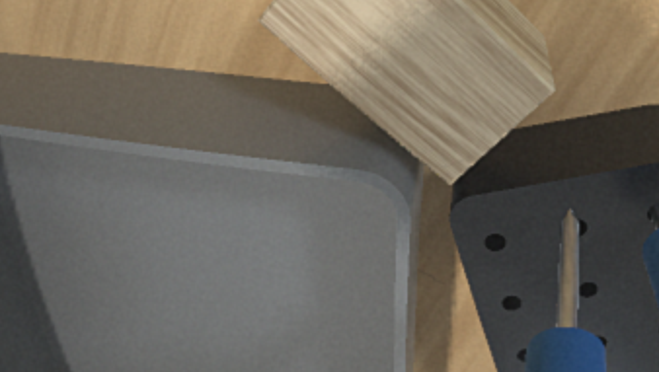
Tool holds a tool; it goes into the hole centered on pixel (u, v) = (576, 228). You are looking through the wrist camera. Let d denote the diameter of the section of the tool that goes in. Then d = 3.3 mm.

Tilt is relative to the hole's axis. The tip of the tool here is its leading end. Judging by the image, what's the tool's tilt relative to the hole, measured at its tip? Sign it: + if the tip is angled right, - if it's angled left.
7°
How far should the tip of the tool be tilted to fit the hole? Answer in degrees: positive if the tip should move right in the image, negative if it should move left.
-7°
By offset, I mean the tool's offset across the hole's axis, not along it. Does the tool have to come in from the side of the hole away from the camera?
No
